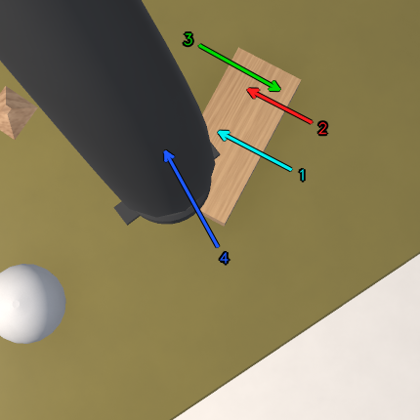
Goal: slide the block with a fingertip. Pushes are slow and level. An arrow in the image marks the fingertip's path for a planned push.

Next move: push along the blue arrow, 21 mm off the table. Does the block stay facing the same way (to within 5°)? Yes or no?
No
